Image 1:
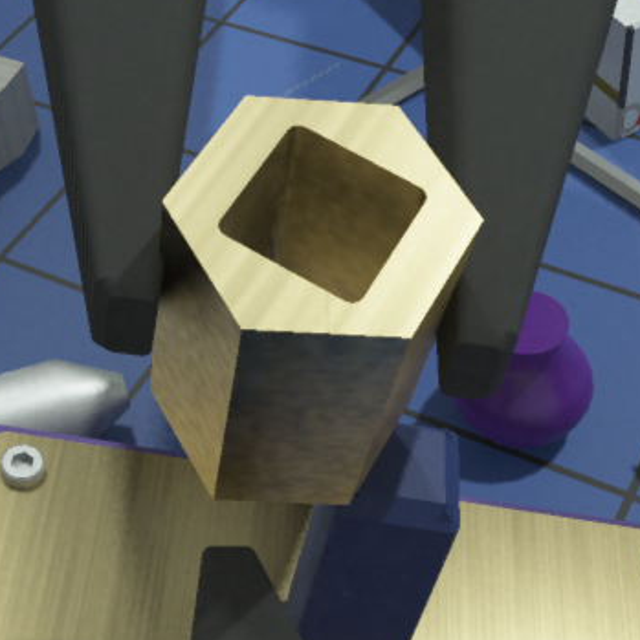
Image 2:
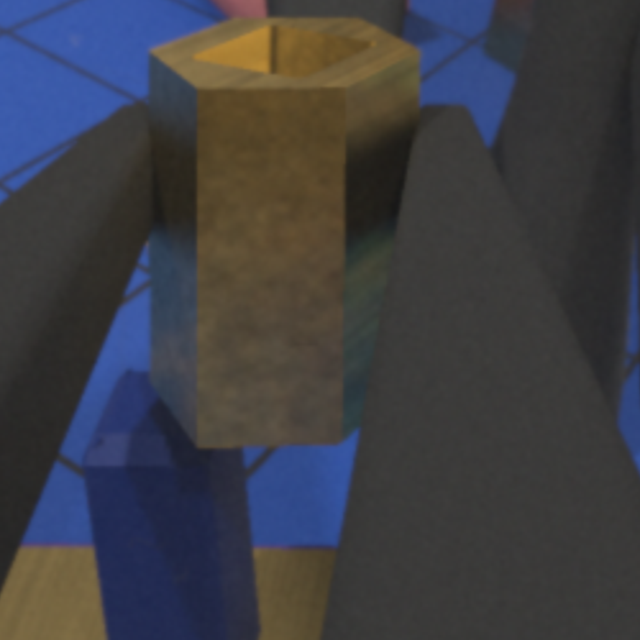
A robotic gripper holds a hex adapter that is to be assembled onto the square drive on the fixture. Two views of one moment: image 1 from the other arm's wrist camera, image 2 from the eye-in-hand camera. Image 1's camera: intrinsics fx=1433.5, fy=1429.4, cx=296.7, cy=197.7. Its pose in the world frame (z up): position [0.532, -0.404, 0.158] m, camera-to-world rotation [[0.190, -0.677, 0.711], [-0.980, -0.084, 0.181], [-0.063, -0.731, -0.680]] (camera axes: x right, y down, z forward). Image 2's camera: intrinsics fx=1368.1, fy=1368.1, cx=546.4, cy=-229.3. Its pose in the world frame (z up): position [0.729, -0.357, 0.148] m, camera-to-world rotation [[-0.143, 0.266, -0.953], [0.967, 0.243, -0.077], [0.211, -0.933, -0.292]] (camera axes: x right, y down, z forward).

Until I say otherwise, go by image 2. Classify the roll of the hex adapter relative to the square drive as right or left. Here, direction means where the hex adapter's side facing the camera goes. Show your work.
Across its leading end, its midline runs from (193, 354) to (380, 411)
Matched to the square drive, that would run from (170, 377) to (397, 385)
So it's rolled about 24° left
Answer: left
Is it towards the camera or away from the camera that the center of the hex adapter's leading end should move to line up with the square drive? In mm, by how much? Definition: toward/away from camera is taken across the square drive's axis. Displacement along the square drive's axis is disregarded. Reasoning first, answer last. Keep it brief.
Image 2: leading end at (283, 381), square drive at (160, 402)
Image 1: leading end at (281, 397), square drive at (402, 461)
Let g be the gap along the axis, d the offset away from image 2's camera, and s the offset to the right in image 2
s ≈ 12.1 mm
In image 2 it looks -0.9 mm out along the axis: 0.77 g + 0.64 d - 0.03 s = -0.9
In image 1 it looks 1.6 mm out along the axis: 0.62 g - 0.66 d - 0.43 s = 1.6
Solving: g = 4.4 mm, d = -6.2 mm
Answer: 6.2 mm away
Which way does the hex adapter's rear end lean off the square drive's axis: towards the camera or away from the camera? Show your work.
If it were straight, the hex adapter would be seen about 50° from end-on
It's seen about 61° from end-on
Its rear end leans 61 - 50 = 11° away from the camera, so its leading end points towards the camera
Answer: away
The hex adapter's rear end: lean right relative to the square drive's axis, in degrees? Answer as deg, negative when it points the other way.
5
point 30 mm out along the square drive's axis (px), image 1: (475, 259)
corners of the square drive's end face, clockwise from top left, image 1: (354, 412), (452, 427), (453, 512), (349, 496)
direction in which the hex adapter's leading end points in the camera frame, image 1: [-0.11, 0.56, 0.82]
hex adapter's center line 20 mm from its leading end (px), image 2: (284, 186)
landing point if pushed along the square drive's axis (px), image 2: (286, 418)
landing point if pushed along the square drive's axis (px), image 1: (274, 424)
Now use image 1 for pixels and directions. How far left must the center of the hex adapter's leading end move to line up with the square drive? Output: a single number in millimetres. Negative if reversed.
-13.6
